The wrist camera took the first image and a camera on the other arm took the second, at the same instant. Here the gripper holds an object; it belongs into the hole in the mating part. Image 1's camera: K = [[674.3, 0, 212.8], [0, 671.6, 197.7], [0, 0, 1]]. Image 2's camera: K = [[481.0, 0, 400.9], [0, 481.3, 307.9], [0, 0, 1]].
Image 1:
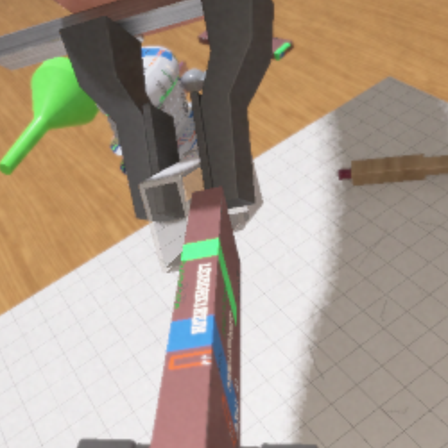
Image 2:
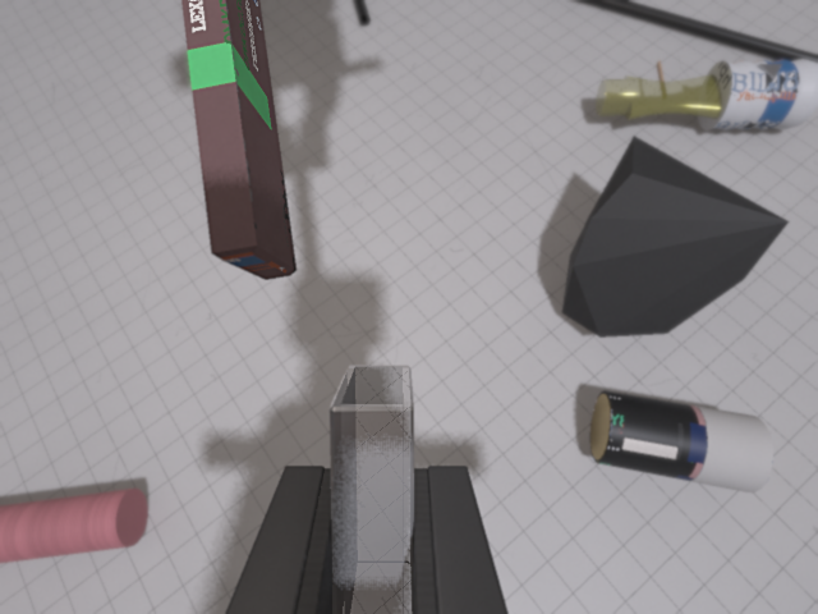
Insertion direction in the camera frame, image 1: [0.25, -0.22, 0.94]
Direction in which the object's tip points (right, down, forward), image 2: [0.16, 0.98, -0.11]
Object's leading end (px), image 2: (260, 269)
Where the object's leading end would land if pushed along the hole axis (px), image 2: (264, 385)
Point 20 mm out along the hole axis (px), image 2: (374, 236)
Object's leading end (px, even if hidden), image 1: (217, 226)
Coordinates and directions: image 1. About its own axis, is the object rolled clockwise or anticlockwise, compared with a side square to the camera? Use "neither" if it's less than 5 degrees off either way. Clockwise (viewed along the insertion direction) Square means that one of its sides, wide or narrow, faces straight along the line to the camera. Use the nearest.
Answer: Anticlockwise
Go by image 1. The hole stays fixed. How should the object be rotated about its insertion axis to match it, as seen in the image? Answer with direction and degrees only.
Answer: counterclockwise 3 degrees
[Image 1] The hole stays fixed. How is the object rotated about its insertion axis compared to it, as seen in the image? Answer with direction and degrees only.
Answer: clockwise 3 degrees
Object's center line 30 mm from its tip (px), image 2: (233, 59)
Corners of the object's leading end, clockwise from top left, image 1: (198, 193), (218, 189), (235, 257), (216, 261)
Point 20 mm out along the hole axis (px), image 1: (137, 252)
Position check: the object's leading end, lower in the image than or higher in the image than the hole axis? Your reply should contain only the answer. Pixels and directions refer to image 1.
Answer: Higher
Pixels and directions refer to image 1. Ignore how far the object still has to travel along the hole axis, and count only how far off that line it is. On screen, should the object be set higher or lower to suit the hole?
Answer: lower
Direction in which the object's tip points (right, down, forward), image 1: [0.04, -0.40, 0.91]
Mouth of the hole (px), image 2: (375, 382)
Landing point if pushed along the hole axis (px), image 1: (236, 207)
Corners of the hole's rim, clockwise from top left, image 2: (355, 366), (402, 366), (403, 404), (340, 404)
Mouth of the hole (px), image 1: (170, 225)
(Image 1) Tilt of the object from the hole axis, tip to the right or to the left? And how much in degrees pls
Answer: Left, 12 degrees
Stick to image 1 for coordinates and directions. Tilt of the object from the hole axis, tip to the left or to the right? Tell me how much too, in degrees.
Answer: Left, 12 degrees
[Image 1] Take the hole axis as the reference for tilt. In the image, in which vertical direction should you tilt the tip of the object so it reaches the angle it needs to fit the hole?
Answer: Down
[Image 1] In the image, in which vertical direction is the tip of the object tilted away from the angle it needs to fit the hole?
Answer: Up
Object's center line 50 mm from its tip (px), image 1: (203, 413)
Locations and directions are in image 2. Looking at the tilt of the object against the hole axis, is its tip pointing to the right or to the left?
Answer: Right
